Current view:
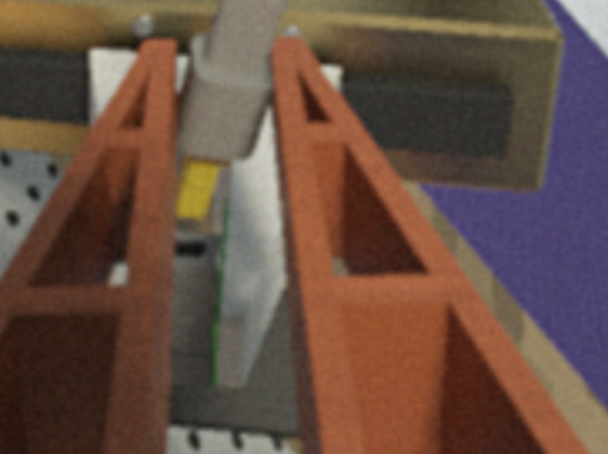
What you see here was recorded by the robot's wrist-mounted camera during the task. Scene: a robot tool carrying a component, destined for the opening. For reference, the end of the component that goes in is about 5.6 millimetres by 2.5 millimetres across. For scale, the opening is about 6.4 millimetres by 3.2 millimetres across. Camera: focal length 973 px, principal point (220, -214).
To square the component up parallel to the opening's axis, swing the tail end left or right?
left

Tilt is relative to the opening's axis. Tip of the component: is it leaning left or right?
Left.

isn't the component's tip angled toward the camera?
no

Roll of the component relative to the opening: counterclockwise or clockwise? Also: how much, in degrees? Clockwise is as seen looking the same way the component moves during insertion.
Unclear from this view: probably between 14 deg clockwise and 16 deg counterclockwise. I'd look again from closer, or from another side.

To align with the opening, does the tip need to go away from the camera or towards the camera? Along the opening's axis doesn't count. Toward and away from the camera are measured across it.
away

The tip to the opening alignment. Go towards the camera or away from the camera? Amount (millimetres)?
4.2 mm away

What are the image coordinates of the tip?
(189, 210)

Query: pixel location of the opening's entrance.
(186, 248)

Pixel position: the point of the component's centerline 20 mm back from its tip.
(221, 105)

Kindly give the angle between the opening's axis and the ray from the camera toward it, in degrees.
48

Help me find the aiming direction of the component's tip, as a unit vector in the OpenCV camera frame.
[-0.23, 0.90, 0.36]

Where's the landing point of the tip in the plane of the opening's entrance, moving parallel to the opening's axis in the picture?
(187, 269)

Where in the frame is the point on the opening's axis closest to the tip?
(188, 191)
